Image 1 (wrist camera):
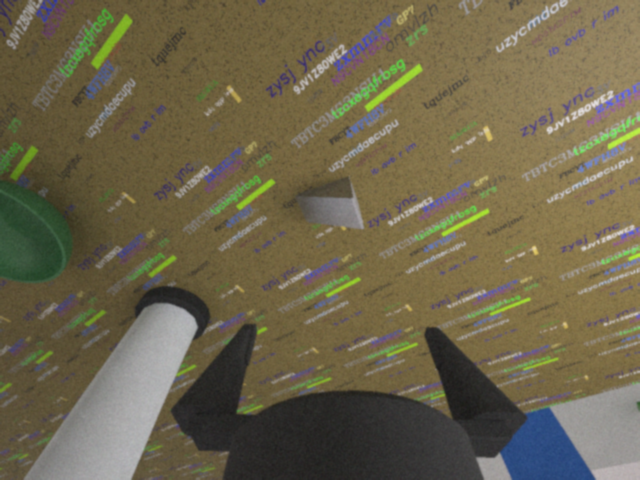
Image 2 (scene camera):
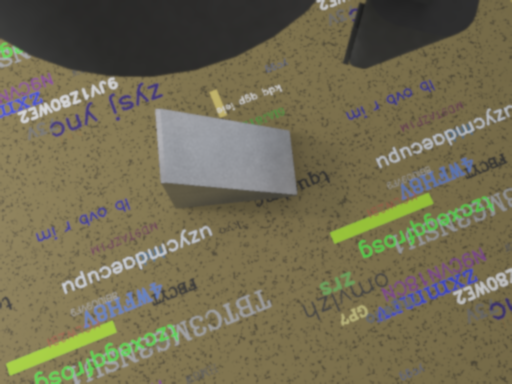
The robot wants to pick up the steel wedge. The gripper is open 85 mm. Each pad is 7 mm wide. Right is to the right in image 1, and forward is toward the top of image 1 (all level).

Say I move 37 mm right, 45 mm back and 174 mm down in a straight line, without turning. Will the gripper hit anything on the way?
Yes.
